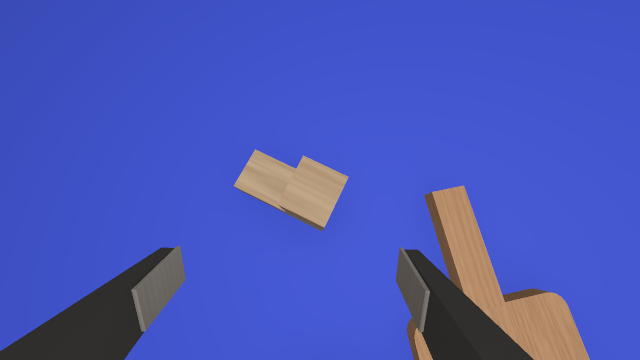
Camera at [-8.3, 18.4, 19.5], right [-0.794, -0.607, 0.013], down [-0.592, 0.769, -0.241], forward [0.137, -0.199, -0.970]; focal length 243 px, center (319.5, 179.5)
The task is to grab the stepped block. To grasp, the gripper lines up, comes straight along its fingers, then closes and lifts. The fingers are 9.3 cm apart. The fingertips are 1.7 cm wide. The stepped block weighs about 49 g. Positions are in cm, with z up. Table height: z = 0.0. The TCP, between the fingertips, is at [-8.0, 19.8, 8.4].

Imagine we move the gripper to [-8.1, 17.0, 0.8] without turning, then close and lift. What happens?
It slips out as the fingers close.
